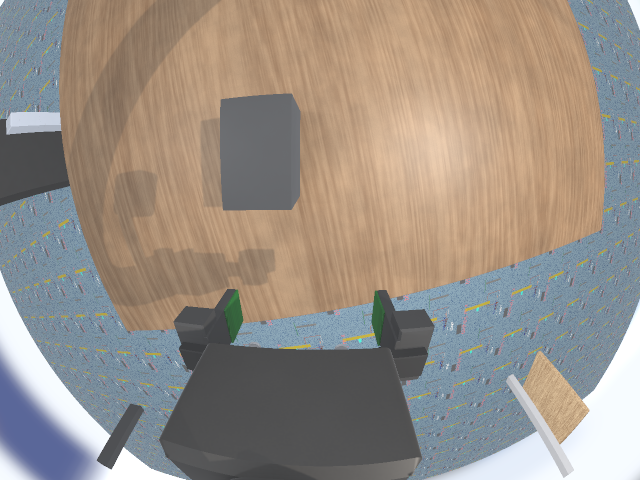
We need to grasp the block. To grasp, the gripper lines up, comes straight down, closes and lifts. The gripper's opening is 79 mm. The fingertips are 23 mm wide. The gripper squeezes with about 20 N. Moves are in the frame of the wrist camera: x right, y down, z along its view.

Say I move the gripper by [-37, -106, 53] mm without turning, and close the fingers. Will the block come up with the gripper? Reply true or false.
true

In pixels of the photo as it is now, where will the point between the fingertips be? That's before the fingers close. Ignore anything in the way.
[264, 158]

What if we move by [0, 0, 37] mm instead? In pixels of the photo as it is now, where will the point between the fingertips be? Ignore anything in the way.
[308, 294]

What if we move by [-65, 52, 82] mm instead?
[244, 334]
